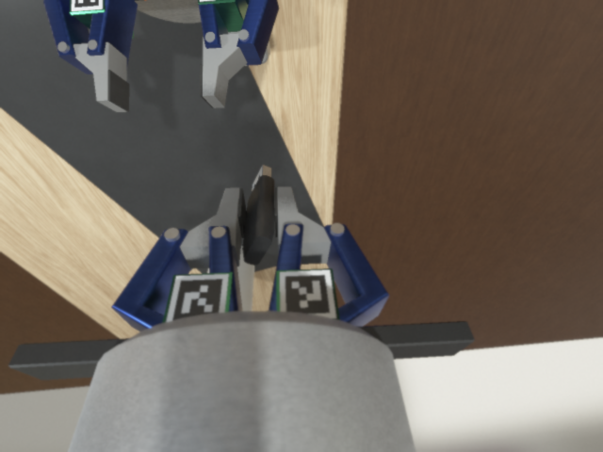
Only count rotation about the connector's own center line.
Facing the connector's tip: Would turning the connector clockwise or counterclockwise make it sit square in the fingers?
Clockwise

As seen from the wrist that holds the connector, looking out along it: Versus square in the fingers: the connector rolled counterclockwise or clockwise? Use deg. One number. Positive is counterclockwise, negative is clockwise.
-27

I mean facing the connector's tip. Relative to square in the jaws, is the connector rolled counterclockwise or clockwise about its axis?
Counterclockwise
